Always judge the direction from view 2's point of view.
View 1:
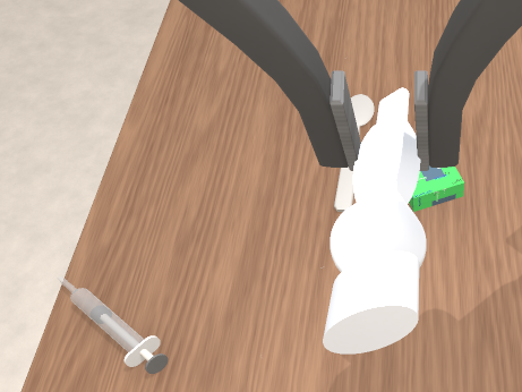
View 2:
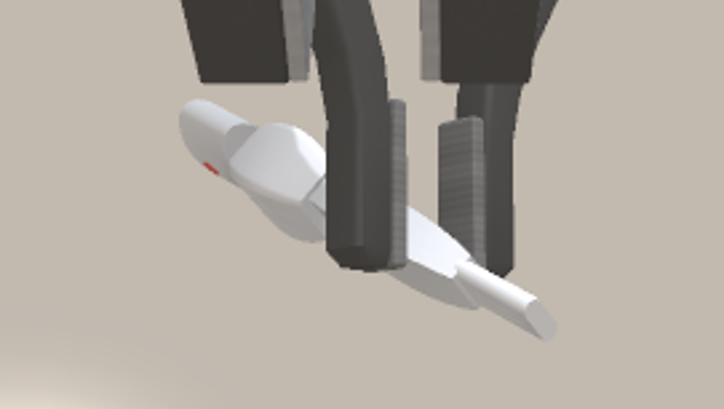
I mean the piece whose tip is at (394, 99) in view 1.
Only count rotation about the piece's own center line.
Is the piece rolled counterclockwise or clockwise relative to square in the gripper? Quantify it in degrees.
clockwise, 30 degrees
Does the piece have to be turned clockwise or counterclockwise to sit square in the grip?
counterclockwise
